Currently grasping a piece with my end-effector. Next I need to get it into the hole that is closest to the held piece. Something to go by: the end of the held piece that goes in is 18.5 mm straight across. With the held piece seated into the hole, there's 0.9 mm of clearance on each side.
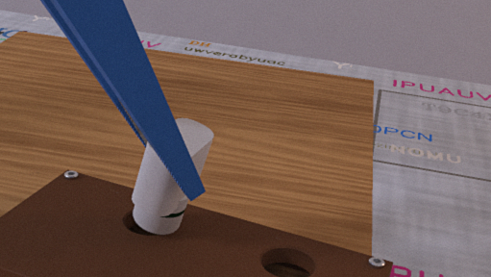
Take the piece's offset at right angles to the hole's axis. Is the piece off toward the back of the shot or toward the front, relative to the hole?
Toward the front
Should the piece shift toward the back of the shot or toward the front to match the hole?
Toward the back
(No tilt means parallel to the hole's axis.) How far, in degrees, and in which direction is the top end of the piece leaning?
13° to the right
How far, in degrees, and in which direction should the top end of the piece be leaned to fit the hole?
13° to the left
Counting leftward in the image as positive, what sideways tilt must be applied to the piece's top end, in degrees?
13°
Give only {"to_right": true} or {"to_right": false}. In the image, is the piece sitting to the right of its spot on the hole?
{"to_right": true}
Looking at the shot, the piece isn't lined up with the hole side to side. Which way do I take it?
Left
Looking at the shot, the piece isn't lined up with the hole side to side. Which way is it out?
Right
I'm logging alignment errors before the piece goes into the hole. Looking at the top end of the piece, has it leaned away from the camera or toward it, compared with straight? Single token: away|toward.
toward
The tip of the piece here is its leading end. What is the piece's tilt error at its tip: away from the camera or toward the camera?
The tip is off by 5° away from the camera.
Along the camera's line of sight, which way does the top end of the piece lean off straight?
Toward the camera
